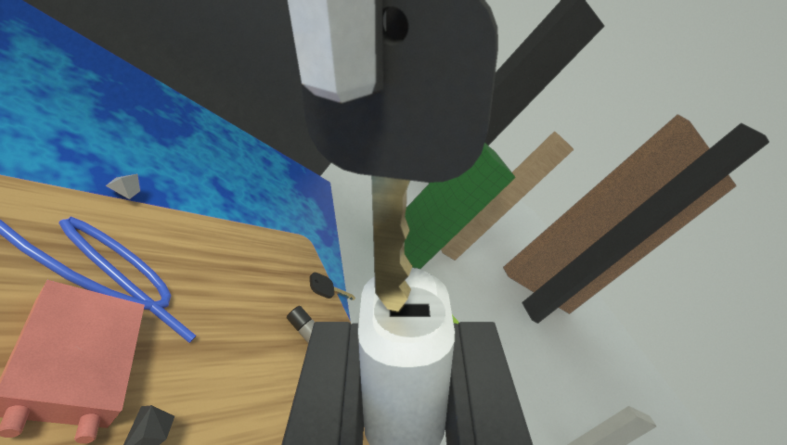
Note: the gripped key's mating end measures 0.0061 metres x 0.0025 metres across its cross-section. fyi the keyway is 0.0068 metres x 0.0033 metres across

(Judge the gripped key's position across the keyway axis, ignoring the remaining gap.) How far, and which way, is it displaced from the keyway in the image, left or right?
2 mm left
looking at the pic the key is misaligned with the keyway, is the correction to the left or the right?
to the right
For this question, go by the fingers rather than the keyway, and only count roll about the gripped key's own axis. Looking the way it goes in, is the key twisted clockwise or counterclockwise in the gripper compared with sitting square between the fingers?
It's twisted counterclockwise in the gripper.
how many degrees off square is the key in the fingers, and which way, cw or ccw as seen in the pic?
26° ccw
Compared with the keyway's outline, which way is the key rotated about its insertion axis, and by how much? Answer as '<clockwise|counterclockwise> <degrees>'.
clockwise 15
